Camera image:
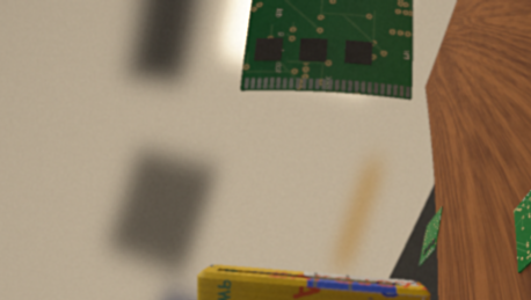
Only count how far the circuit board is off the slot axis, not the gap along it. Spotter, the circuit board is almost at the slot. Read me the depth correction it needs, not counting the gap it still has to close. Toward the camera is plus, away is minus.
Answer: +5.7 mm
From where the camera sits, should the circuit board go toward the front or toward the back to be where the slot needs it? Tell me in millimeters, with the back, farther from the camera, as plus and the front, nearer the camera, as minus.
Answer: -5.7 mm
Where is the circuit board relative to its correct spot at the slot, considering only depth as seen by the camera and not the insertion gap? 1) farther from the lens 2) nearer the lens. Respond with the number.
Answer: 1
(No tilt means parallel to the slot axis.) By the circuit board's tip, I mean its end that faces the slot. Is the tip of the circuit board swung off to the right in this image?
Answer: Yes.
